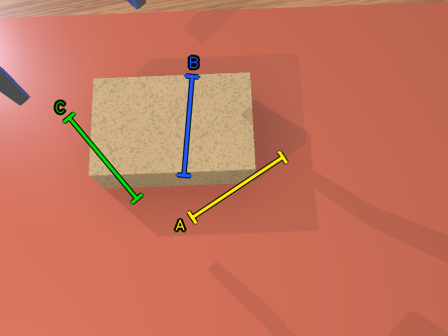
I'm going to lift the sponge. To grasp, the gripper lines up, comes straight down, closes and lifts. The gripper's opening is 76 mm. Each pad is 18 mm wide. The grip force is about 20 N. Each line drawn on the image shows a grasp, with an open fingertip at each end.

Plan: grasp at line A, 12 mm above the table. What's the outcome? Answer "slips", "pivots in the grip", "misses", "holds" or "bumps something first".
slips
